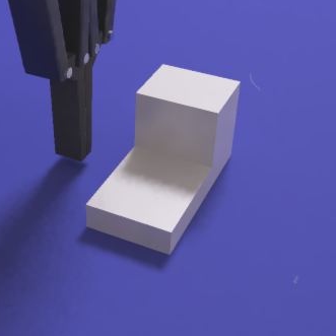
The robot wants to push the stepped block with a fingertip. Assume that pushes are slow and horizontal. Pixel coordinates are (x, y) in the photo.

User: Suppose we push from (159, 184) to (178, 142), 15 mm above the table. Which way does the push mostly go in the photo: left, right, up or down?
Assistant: up

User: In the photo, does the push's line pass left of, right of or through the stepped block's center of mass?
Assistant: Through it

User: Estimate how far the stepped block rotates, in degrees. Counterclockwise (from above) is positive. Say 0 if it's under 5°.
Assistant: 0
